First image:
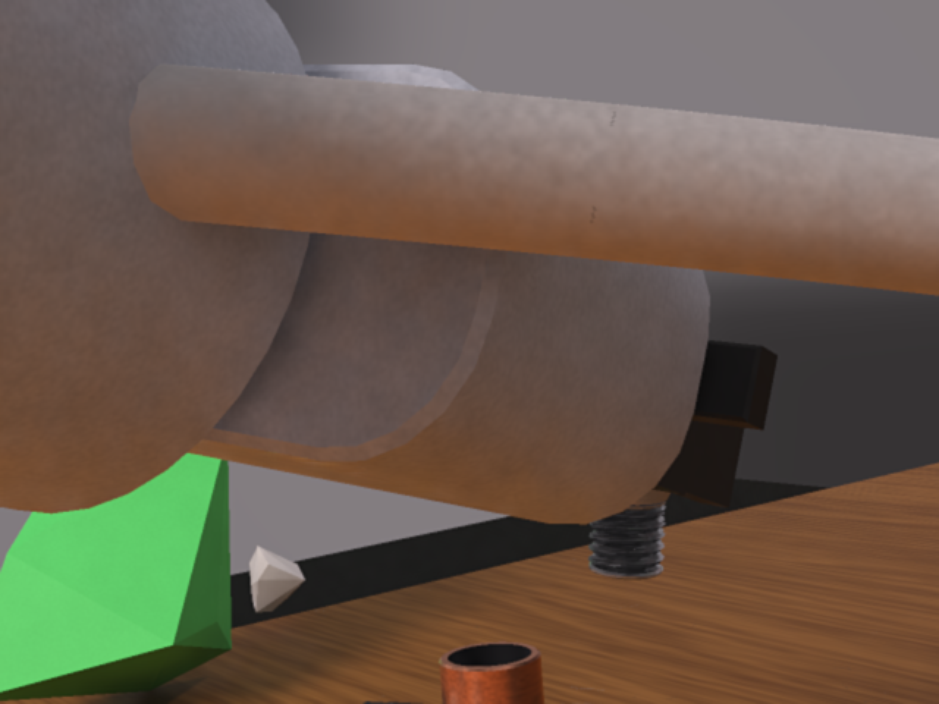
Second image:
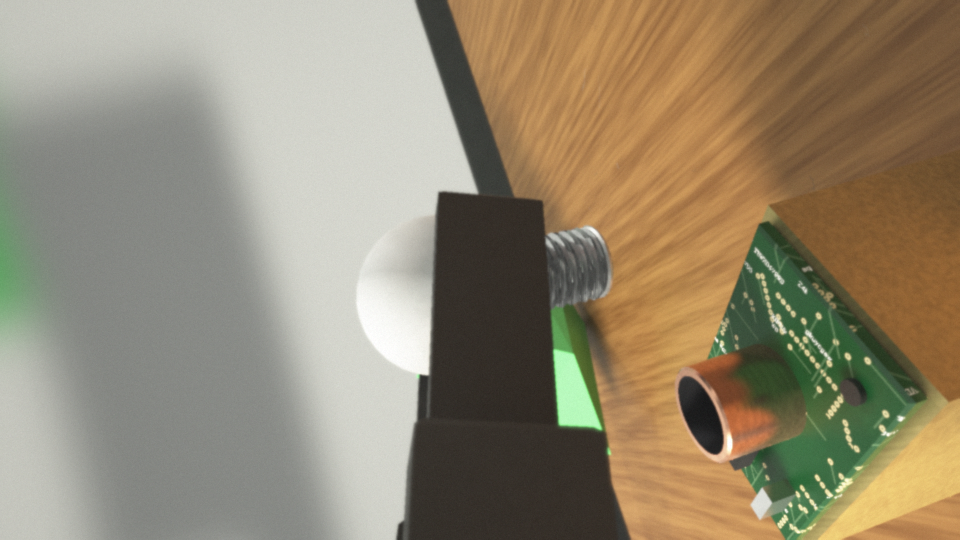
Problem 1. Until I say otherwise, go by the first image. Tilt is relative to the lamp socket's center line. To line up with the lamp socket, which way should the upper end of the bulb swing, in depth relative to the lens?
Away from the lens
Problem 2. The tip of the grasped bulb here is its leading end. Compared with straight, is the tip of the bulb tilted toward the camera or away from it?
The tip is tilted 4° away from the camera.
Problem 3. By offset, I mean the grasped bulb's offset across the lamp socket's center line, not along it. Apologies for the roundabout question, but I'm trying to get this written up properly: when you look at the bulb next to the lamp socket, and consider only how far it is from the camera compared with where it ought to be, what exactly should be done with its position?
Move it closer to the camera
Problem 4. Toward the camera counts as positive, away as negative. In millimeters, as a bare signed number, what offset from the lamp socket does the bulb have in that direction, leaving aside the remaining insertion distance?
-19.6
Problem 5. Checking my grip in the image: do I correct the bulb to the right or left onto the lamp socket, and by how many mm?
Left, 25.2 mm
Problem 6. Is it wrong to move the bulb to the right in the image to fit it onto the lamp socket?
Yes
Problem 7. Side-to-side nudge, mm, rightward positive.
-25.2 mm
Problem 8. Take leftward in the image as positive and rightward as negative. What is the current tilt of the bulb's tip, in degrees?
7°
